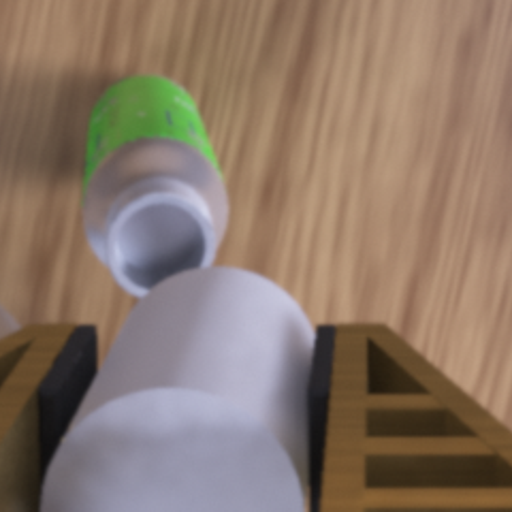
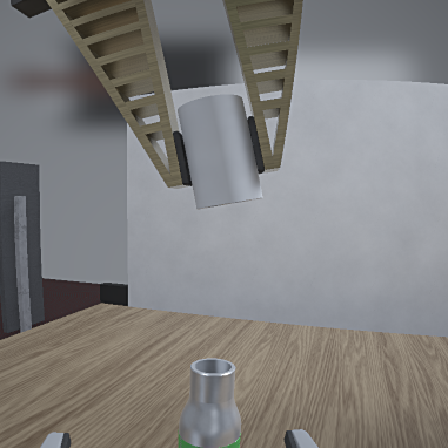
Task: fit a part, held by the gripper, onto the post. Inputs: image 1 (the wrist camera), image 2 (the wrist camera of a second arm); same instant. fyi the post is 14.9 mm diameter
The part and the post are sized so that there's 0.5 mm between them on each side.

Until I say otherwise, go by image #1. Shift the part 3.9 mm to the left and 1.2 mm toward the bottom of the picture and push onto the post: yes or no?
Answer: No. Tilt the part's back end 11° to the right, pivoting on its leading end. Then make that move, and slide it straight on.

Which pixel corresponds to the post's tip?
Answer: [160, 247]

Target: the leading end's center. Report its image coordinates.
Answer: [217, 365]

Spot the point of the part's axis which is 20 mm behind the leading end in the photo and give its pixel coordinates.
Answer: [191, 451]

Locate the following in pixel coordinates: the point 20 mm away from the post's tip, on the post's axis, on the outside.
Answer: [166, 288]

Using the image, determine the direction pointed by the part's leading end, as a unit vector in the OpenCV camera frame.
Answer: [0.01, -0.11, 0.99]

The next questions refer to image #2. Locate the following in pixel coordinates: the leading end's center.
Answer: [229, 203]

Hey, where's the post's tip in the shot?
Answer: [213, 366]

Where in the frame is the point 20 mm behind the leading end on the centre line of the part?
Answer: [217, 140]

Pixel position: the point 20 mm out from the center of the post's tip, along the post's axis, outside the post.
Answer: [215, 307]

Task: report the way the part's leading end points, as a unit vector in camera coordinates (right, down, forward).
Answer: [0.19, 0.97, 0.14]

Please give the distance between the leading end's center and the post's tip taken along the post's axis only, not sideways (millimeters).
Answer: 52.0

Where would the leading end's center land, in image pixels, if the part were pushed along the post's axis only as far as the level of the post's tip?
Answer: [225, 365]

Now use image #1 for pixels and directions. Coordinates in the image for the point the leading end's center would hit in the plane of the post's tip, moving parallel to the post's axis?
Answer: [189, 237]
